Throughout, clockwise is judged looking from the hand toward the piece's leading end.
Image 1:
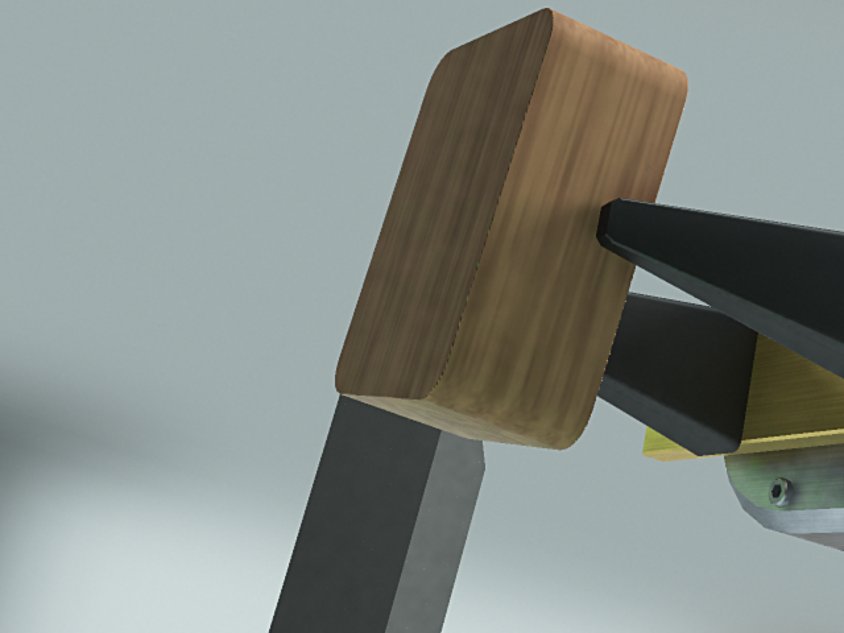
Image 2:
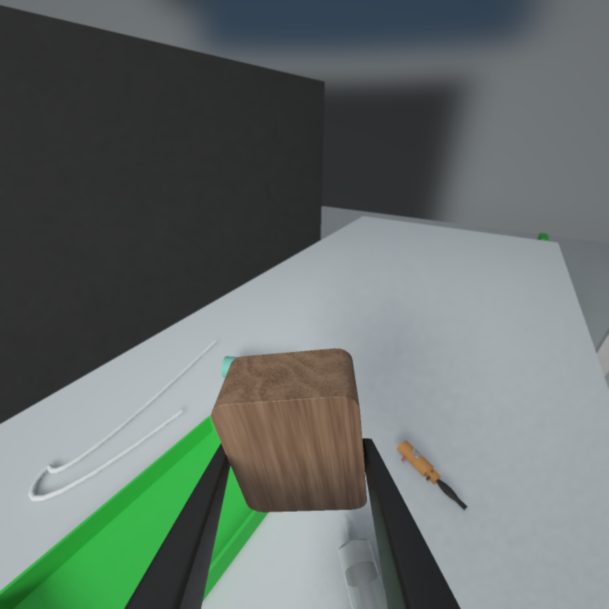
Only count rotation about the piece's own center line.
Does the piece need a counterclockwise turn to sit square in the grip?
no
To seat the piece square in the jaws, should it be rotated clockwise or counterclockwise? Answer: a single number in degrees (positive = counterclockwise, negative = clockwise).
-8
